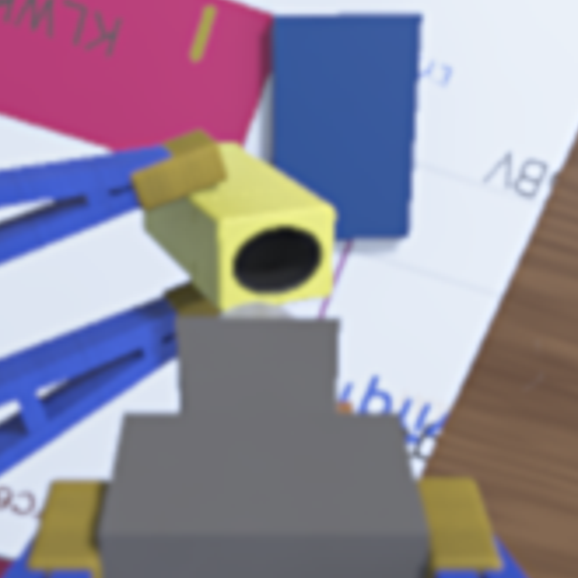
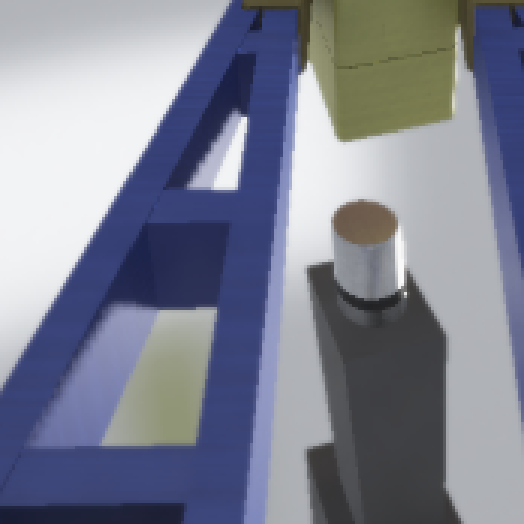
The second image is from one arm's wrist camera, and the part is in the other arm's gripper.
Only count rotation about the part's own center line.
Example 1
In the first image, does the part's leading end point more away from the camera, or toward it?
away
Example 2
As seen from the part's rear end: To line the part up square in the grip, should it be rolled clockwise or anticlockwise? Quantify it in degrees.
0 degrees
